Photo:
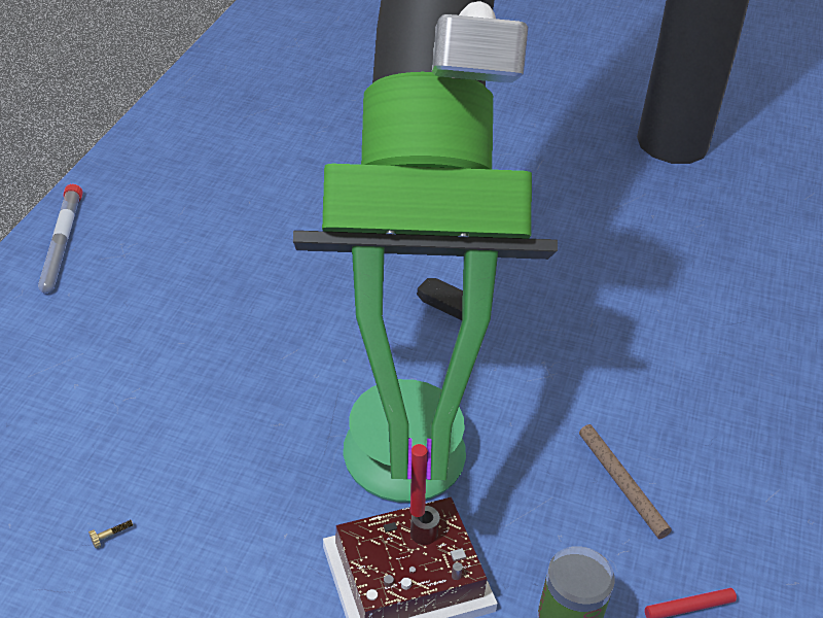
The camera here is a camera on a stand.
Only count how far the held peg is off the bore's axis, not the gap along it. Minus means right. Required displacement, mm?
-4.3 mm

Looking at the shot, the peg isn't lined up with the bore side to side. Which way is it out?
Left

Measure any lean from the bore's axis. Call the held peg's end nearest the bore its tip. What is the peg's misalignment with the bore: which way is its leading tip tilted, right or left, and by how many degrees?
Right, 2 degrees

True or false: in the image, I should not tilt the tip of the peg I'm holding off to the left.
False

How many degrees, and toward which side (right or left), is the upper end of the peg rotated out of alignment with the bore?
2° to the left
